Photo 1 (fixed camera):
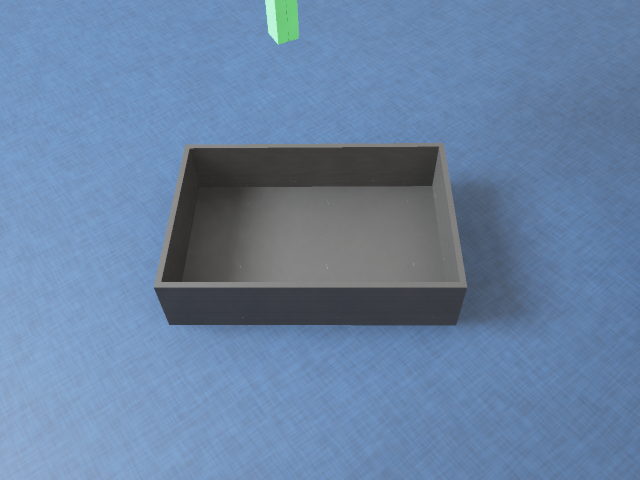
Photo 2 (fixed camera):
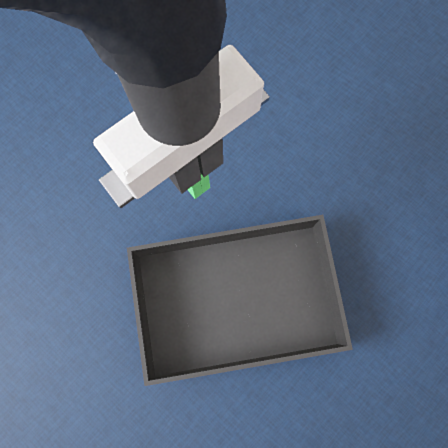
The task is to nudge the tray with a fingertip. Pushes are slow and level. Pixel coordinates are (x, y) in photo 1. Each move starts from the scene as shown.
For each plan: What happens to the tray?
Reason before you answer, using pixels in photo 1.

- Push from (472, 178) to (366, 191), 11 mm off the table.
Center of mass: (313, 236)
Looking along the push, its line passes 41 mm right of the center of mass.
Pushing on the right turns it counterclockwise.
Answer: It slides, and turns counterclockwise by about 15° (seen from above).

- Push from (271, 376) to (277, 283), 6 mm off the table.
Center of mass: (313, 236)
Looking along the push, its line passes 24 mm left of the center of mass.
Pushing on the left turns it clockwise.
Answer: It slides, and turns clockwise by about 10° (seen from above).

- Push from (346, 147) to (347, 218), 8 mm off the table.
Center of mass: (313, 236)
Looking along the push, its line passes 25 mm left of the center of mass.
Pushing on the left turns it clockwise.
Answer: It slides, and turns clockwise by about 15° (seen from above).

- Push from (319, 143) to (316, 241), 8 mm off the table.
Center of mass: (313, 236)
Looking along the push, its line passes 3 mm left of the center of mass.
That leaves almost no lever to turn it.
Answer: It slides along with almost no turn.

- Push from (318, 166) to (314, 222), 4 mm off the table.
Center of mass: (313, 236)
The line of the push goes through the center of mass.
That leaves almost no lever to turn it.
Answer: It slides along with almost no turn.

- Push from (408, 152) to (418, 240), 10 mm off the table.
Center of mass: (313, 236)
Looking along the push, its line passes 77 mm left of the center of mass.
Pushing on the left turns it clockwise.
Answer: It slides, and turns clockwise by about 30° (seen from above).

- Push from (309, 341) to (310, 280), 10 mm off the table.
Center of mass: (313, 236)
Looking along the push, its line passes 1 mm left of the center of mass.
That leaves almost no lever to turn it.
Answer: It slides along with almost no turn.

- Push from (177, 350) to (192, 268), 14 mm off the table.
Center of mass: (313, 236)
Looking along the push, its line passes 85 mm left of the center of mass.
Pushing on the left turns it clockwise.
Answer: It slides, and turns clockwise by about 20° (seen from above).
